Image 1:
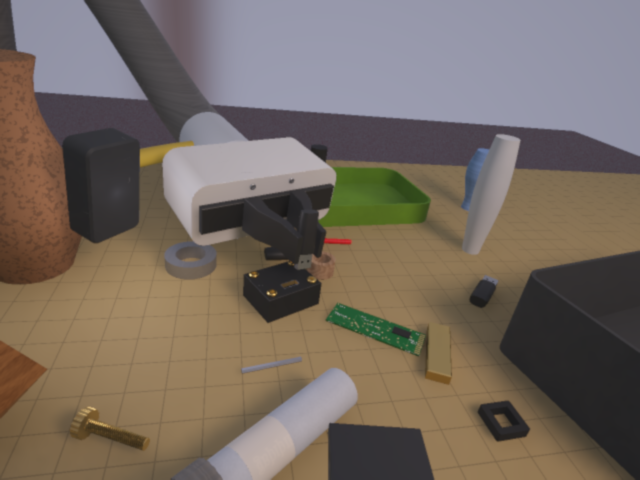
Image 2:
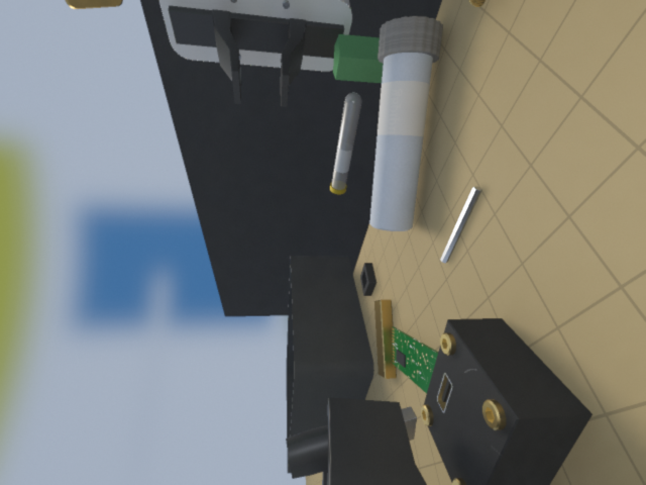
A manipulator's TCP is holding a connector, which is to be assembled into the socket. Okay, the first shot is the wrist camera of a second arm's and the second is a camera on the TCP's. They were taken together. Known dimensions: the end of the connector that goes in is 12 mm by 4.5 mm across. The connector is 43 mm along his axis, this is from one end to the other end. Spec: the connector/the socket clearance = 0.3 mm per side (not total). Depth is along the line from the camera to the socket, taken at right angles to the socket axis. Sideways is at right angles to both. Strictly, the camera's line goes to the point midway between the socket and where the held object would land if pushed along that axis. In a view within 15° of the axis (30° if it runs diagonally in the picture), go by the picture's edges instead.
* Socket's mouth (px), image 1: (289, 284)
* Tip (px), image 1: (302, 267)
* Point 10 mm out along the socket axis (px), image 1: (291, 272)
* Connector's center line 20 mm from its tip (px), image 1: (305, 242)
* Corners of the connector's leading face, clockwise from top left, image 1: (294, 267), (307, 265), (310, 267), (297, 269)
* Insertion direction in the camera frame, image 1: [-0.11, 0.87, 0.48]
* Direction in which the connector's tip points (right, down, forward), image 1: [-0.13, 0.94, 0.32]
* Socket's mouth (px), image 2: (444, 392)
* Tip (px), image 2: (412, 422)
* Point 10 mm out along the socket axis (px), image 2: (416, 394)
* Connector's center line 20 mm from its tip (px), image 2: (357, 438)
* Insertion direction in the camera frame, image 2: [0.99, 0.01, 0.13]
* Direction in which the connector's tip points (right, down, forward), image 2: [0.97, -0.16, 0.19]
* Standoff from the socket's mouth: 10 mm
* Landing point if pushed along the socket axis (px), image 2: (439, 421)
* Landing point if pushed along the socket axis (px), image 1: (301, 278)

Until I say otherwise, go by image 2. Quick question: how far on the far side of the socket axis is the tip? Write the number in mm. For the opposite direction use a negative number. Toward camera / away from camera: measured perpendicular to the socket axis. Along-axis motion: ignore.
8

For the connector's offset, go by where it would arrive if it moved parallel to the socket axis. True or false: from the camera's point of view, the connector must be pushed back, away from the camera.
False

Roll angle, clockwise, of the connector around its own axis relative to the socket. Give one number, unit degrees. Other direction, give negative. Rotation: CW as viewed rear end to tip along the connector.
2

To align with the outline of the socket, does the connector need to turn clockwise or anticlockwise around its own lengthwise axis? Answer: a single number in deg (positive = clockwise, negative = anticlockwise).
-2

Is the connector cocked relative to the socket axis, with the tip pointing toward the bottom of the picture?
No

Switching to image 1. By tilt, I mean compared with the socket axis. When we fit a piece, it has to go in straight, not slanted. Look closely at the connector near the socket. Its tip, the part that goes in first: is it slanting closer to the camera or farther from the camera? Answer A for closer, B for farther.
A

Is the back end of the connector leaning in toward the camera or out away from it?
away
